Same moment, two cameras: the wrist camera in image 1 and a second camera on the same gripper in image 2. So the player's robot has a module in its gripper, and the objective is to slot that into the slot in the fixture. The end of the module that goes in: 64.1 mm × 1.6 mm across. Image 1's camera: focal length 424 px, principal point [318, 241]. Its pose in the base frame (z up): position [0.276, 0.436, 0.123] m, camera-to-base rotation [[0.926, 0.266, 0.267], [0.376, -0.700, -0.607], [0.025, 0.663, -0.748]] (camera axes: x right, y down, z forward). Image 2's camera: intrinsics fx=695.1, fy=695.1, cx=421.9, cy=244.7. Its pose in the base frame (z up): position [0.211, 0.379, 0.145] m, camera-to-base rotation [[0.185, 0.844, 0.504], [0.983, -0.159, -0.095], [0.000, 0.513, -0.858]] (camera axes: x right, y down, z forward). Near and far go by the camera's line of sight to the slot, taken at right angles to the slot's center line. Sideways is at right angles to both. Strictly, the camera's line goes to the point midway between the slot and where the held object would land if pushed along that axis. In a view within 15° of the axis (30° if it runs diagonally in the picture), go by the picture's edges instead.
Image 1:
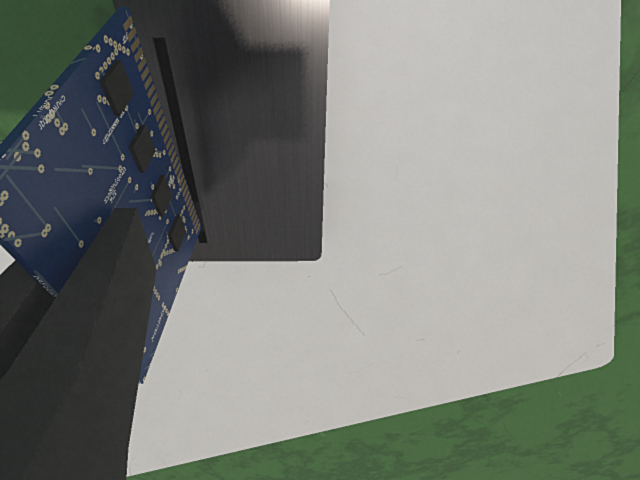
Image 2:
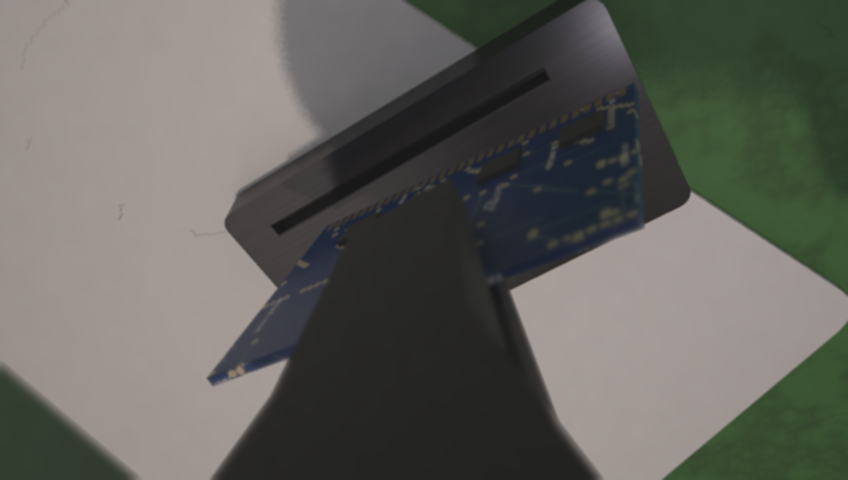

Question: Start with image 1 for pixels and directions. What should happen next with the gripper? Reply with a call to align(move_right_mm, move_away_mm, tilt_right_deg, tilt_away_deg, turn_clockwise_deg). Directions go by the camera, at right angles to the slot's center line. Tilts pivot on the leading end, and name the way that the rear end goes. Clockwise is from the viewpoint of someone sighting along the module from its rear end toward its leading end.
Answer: align(4.5, 12.1, 1, -14, 0)
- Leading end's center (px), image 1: [171, 144]
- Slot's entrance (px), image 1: [184, 159]
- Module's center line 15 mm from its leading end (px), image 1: [148, 188]
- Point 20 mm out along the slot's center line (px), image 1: [168, 200]
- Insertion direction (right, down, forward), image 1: [-0.03, -0.66, 0.75]
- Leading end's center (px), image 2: [465, 165]
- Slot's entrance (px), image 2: [401, 157]
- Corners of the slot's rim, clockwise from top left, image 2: [271, 226], [542, 69], [548, 80], [278, 235]
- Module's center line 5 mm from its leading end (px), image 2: [459, 176]
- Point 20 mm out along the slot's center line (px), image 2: [398, 203]
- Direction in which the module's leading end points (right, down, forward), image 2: [0.25, -0.48, 0.84]
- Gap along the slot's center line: 14.5 mm
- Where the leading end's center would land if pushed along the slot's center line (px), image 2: [461, 135]
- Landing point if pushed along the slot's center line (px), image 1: [183, 117]
